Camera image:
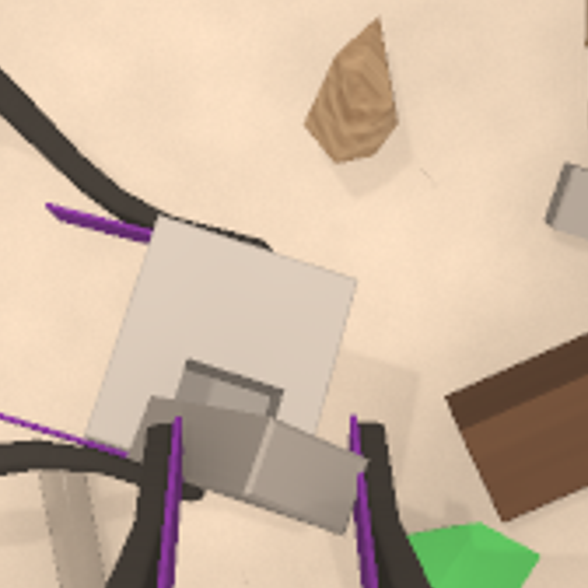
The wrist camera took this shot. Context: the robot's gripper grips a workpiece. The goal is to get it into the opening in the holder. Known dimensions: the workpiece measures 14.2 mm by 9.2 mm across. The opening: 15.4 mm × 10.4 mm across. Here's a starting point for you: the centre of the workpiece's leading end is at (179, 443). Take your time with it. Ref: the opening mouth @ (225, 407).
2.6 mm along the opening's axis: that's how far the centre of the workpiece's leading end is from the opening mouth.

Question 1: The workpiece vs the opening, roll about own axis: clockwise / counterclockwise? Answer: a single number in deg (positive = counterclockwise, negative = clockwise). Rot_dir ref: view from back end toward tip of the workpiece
-4

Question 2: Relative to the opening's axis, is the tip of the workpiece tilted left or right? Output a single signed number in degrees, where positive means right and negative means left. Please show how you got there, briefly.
Tip at (179, 443)
30 mm back along its center line: (274, 468)
If it were straight, that would be at (194, 435)
The difference has a component of 81.3 px right
At about 8.21 px/mm, that's 81.3 / 8.21 = 9.9 mm
Its back end leans asin(9.9 / 30) = 19° that way, so its tip points left
Answer: -19

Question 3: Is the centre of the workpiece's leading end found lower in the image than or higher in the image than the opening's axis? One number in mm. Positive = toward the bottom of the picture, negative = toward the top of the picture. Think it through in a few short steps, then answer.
Tip at (179, 443), opening at (225, 407)
Gap along the axis ≈ 2.6 mm
Pushed straight in, it lands at (178, 444)
Its miss has a component of 36.8 px toward the bottom of the picture
Scale that way ≈ 6.94 px/mm
Offset = 36.8 / 6.94 = 5.3 mm
Answer: 5.3

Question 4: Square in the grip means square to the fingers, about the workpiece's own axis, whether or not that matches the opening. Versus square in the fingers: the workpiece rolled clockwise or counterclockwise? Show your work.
Across its tip, its midline runs from (169, 470) to (189, 416)
Square in the fingers, that would run from (179, 472) to (179, 415)
So it's rolled about 23° clockwise
Answer: clockwise

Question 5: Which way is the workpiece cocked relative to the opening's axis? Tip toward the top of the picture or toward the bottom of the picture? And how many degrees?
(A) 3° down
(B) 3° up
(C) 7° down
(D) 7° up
D

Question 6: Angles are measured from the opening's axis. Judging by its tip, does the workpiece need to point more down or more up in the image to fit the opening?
down
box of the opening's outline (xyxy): [165, 358, 284, 457]
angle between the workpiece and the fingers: 41°
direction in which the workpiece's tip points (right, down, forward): [-0.44, 0.13, 0.89]
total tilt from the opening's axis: 21°
